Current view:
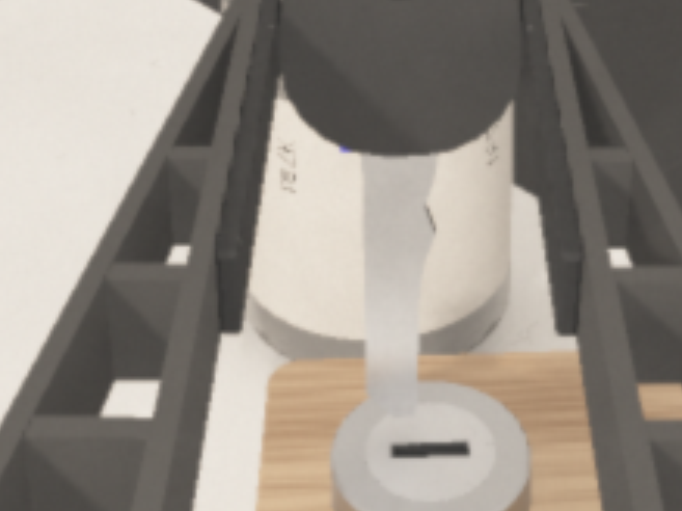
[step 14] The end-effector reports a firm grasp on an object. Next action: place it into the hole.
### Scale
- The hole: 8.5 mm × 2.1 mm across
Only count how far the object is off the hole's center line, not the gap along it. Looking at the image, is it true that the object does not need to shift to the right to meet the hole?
No

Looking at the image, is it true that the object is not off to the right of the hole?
Yes

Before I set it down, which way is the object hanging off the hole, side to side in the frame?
Left

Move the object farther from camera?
No

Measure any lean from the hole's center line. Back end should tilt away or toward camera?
toward

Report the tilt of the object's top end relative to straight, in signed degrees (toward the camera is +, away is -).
-2°
